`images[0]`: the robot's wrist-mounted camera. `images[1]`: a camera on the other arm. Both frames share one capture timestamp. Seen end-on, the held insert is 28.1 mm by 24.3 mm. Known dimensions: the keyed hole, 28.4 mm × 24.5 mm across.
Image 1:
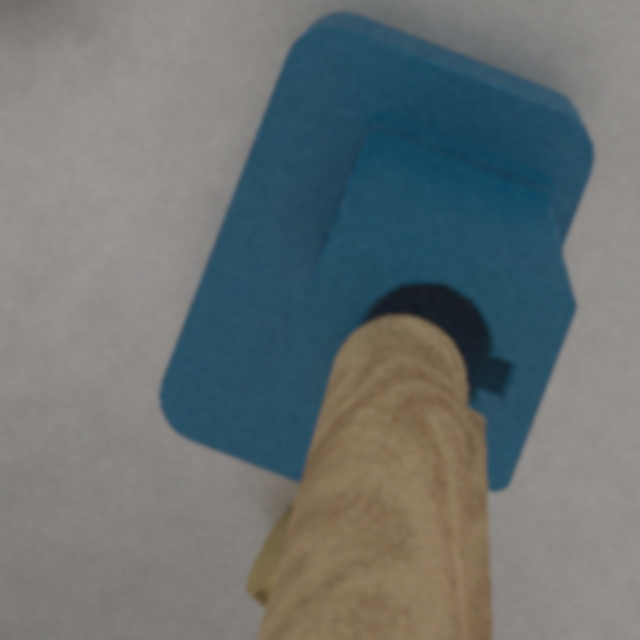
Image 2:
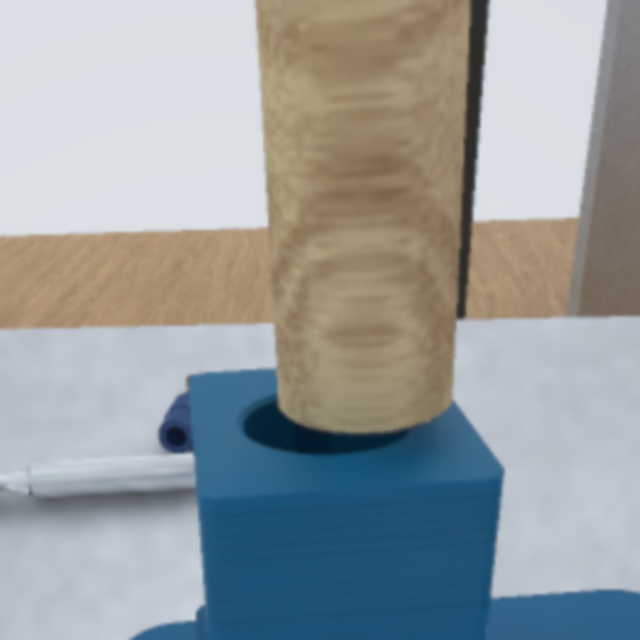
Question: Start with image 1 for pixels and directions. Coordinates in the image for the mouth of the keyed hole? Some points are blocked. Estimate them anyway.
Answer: (424, 351)

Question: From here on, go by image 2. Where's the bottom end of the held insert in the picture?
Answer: (364, 400)

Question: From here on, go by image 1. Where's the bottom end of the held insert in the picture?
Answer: (399, 382)

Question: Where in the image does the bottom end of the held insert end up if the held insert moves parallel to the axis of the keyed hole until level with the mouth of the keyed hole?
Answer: (400, 371)

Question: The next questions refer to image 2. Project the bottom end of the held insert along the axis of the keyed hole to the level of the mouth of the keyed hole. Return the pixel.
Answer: (364, 422)

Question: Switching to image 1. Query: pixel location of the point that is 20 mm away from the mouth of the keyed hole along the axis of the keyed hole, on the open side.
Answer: (418, 426)

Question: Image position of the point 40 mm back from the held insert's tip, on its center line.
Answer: (373, 567)

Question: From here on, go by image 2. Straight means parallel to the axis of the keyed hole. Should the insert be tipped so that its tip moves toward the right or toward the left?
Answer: Its tip should move toward the left.

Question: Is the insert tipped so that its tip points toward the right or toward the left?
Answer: Its tip points toward the right.

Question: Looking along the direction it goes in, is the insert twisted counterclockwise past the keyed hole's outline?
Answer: No.

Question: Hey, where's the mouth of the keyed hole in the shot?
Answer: (326, 418)

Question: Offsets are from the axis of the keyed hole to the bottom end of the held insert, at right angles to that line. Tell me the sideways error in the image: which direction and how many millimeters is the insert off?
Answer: Right, 5.4 mm

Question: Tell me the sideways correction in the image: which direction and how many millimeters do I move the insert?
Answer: Left, 5.4 mm

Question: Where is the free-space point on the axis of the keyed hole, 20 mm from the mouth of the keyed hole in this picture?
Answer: (326, 277)

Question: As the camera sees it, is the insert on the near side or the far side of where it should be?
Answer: the near side

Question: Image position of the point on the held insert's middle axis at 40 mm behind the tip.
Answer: (362, 82)
